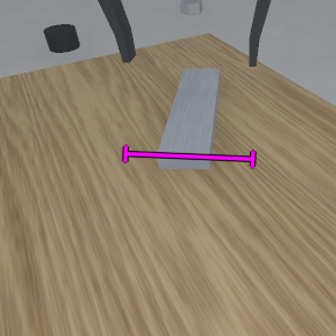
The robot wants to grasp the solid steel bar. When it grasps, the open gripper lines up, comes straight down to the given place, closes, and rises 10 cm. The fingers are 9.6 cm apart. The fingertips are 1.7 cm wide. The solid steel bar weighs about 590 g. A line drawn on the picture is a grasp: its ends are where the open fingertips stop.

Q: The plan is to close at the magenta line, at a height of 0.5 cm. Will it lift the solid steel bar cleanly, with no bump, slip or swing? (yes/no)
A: no
